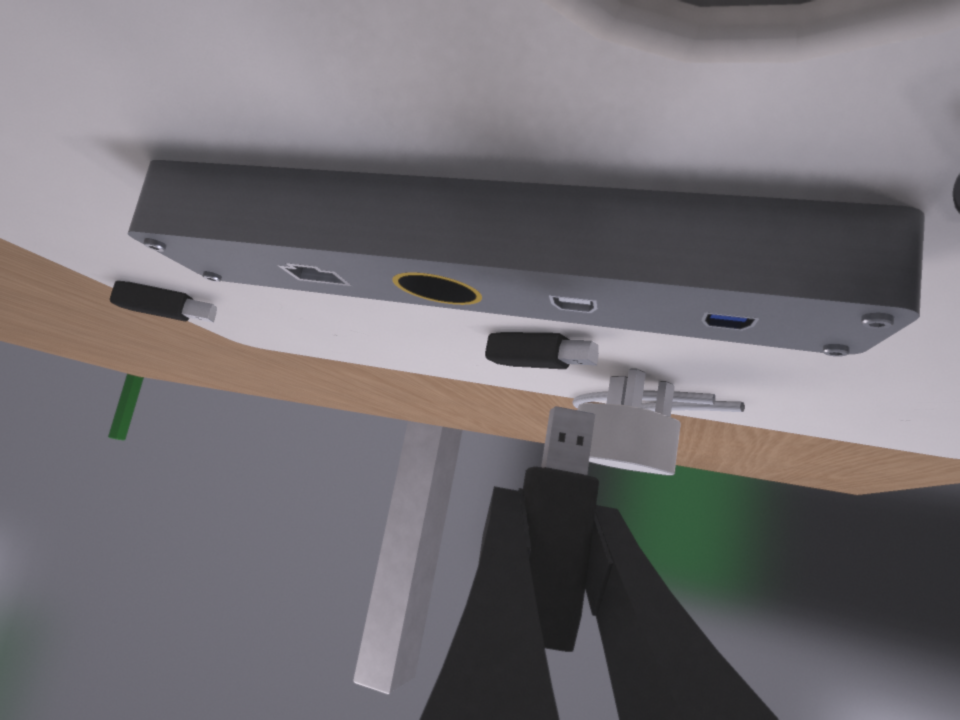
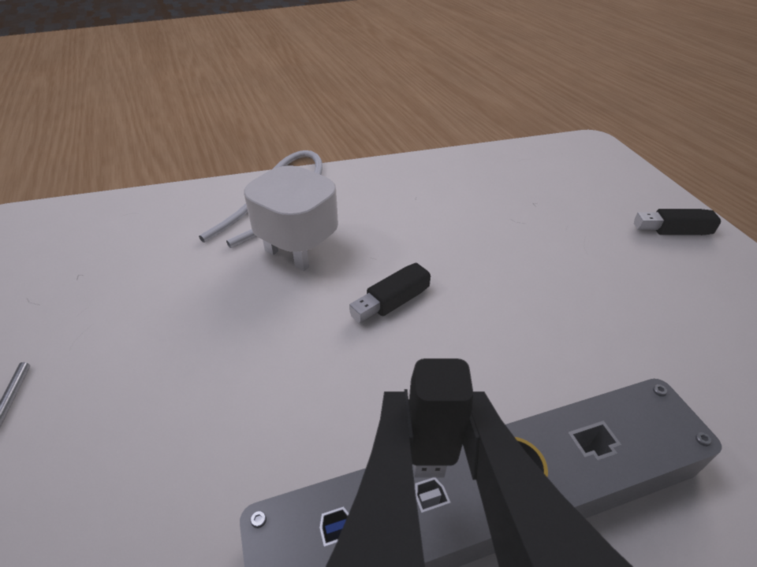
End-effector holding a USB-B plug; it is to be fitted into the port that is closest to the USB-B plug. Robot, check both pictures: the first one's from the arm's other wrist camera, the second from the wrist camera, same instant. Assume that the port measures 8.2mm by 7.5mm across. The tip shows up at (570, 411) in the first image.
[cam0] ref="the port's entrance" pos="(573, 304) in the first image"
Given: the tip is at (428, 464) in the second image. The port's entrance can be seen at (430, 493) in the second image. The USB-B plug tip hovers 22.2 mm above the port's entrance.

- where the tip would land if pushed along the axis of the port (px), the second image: (422, 498)

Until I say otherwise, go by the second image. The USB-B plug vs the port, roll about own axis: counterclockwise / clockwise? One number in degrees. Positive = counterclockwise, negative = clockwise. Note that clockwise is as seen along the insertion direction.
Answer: -18

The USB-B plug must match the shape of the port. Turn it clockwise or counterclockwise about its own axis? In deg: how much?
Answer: 18° counterclockwise
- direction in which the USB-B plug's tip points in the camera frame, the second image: [0.00, 0.70, 0.71]
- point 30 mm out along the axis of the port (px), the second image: (439, 446)
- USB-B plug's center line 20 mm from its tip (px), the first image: (555, 514)
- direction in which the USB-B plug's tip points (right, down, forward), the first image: [0.17, -0.96, 0.22]

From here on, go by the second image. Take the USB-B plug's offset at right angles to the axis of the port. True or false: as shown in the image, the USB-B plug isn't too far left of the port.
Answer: False
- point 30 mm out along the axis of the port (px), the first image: (550, 448)
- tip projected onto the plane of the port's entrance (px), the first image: (587, 305)

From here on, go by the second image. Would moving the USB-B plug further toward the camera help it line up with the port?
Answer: No

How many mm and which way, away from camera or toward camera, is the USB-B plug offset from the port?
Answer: 2.1 mm toward the camera.

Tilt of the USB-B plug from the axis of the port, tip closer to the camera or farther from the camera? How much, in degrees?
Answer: 2° farther

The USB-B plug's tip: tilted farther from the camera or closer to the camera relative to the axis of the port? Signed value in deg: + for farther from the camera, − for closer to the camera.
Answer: 2

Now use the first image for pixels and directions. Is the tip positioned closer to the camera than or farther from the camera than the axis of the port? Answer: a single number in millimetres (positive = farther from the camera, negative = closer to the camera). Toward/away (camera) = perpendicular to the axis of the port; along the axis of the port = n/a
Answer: -0.9

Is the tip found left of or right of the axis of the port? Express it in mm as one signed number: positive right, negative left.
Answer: 2.8

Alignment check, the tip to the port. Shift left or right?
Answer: left
